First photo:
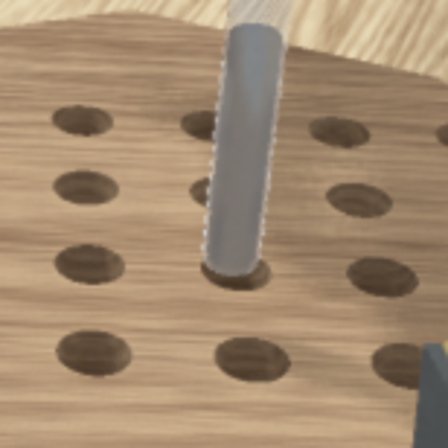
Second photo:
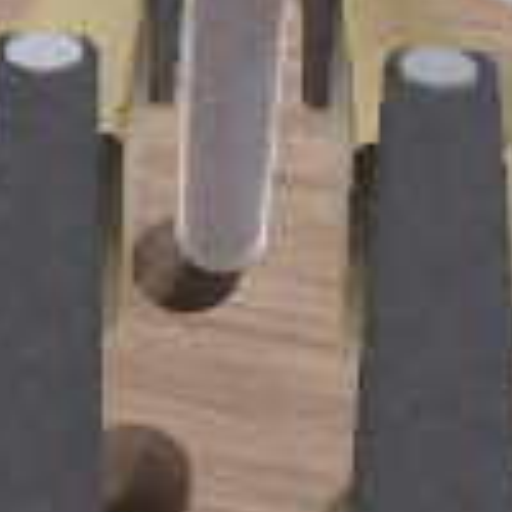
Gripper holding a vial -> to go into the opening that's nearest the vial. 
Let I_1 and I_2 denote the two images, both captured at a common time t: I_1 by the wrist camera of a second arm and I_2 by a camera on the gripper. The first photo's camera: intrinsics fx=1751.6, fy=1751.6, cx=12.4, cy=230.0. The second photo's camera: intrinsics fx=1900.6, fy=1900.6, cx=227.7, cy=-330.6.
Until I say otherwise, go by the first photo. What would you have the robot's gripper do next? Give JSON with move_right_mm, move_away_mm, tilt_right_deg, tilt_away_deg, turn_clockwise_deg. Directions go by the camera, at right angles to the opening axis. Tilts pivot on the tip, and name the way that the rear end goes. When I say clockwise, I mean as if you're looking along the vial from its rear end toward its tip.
{"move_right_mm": 5.8, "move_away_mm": -4.8, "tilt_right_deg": 1, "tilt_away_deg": 1, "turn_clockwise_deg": 0}
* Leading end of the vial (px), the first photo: [230, 261]
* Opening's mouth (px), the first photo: [251, 359]
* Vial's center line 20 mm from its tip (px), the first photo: [242, 157]
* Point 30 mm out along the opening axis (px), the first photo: [274, 208]
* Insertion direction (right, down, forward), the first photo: [-0.05, 0.84, 0.54]
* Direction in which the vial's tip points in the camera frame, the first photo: [-0.03, 0.84, 0.55]
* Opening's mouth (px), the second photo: [187, 262]
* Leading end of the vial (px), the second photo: [221, 236]
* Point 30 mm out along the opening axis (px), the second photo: [189, 102]
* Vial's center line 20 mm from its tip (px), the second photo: [229, 122]
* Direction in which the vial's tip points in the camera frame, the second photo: [-0.04, 0.76, 0.65]
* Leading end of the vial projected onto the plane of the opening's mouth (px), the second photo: [218, 315]
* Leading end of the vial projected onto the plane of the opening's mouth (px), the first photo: [219, 337]

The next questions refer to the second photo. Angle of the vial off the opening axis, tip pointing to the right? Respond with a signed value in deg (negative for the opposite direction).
-1
